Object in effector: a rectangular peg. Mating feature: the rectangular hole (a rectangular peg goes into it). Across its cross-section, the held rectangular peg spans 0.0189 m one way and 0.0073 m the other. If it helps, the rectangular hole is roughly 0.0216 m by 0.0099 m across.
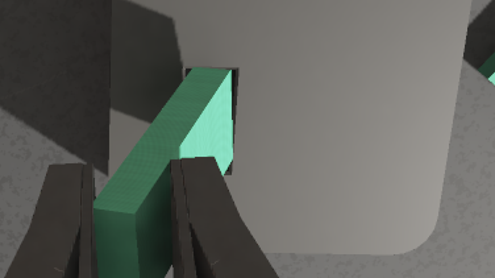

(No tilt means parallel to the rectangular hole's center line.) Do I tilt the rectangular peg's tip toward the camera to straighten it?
No.

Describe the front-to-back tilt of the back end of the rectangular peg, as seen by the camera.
Leaning away from the camera

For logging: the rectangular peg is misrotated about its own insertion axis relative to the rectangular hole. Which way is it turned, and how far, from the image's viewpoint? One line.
counterclockwise 4.1 degrees

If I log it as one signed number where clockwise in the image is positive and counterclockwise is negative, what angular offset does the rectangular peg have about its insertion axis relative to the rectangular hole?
-4.1°

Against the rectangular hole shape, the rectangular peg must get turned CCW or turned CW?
CW

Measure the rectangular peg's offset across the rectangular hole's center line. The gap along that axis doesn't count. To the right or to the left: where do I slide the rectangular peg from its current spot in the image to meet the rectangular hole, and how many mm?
To the left, 1.5 mm

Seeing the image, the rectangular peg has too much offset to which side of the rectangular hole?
The right

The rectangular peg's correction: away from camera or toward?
Away from the camera.

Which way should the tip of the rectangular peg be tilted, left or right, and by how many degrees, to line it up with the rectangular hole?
Left, 23.6 degrees

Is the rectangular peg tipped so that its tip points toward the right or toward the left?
Its tip points toward the right.

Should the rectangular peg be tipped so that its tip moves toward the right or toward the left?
Its tip should move toward the left.
